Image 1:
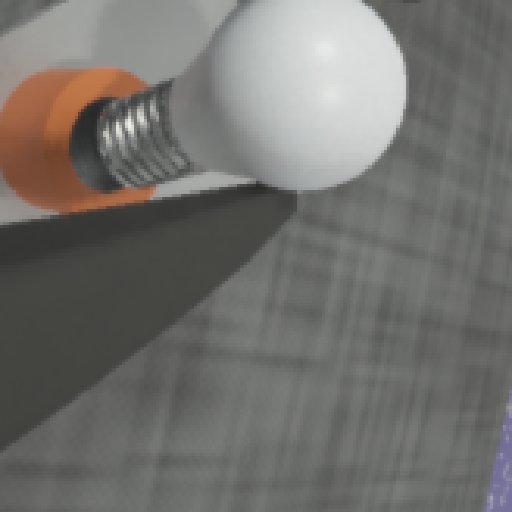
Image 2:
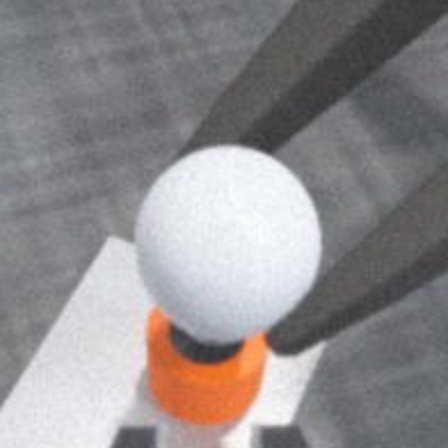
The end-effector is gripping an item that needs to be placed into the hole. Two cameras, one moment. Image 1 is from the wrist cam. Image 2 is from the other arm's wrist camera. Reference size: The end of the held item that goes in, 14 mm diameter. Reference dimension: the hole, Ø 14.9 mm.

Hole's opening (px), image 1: (109, 144)
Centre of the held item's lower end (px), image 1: (128, 145)
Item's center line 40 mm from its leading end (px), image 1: (370, 64)
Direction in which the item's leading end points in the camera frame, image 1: [-0.84, 0.28, 0.47]
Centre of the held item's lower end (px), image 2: (215, 308)
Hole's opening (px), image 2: (208, 332)
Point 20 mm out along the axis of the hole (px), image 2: (212, 260)
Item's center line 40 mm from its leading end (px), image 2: (232, 219)
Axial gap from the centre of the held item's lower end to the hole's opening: 6.4 mm
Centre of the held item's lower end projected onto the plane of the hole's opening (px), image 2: (214, 329)
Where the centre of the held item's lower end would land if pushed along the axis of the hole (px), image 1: (103, 143)
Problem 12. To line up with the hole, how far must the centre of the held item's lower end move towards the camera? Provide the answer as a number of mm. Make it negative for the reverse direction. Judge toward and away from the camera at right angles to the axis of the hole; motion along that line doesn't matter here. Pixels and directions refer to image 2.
0.6
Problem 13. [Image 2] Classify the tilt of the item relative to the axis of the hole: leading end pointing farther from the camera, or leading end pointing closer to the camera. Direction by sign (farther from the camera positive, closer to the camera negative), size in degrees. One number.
20
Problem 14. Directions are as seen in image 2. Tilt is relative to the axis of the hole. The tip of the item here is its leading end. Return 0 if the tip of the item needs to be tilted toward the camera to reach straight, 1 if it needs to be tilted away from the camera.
0
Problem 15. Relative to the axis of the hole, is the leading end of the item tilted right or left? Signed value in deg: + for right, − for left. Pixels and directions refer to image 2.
-2
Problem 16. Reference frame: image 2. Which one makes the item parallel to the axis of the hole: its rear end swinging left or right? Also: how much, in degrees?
Left, 2°
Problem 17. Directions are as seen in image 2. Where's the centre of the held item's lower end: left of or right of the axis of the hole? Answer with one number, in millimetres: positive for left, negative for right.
-1.1
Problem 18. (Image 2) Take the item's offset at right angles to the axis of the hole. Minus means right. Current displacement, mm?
-1.1 mm
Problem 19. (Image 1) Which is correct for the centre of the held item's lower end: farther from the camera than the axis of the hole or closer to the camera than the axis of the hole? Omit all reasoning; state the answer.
Closer
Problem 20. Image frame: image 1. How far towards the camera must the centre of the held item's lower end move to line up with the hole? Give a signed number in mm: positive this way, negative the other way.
-1.2
